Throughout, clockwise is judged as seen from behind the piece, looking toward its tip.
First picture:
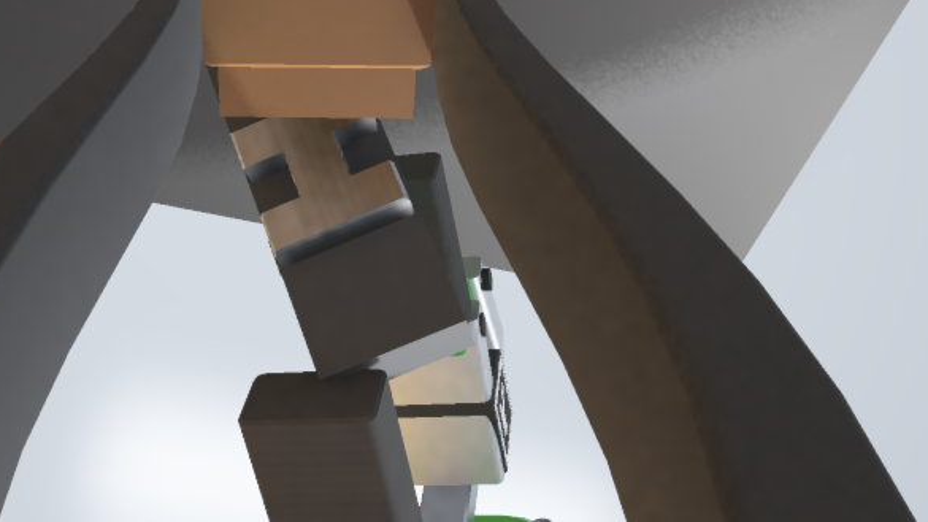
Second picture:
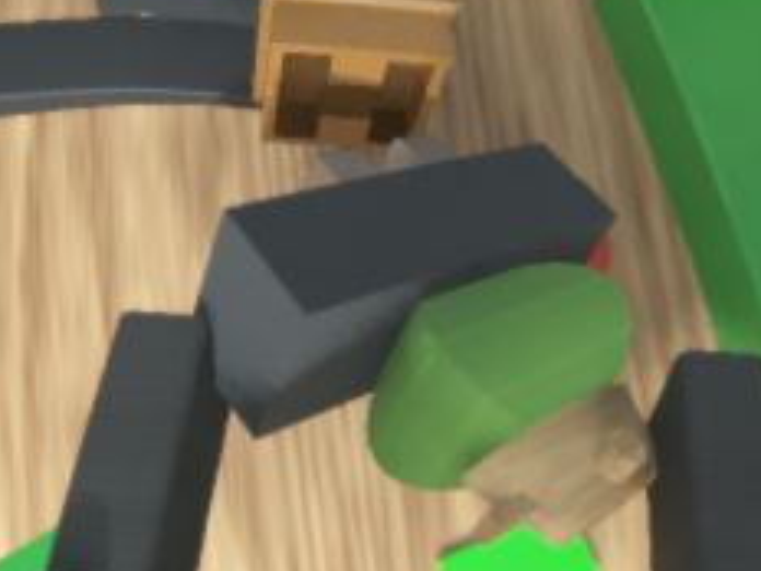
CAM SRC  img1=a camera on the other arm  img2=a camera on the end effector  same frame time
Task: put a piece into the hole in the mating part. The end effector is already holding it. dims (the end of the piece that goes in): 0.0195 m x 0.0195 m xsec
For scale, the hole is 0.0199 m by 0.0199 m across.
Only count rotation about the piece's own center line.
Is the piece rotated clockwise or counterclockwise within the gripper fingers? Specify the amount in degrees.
clockwise, 26°
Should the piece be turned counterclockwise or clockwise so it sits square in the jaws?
counterclockwise
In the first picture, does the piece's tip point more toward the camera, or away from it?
toward
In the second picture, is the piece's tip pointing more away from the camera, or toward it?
away
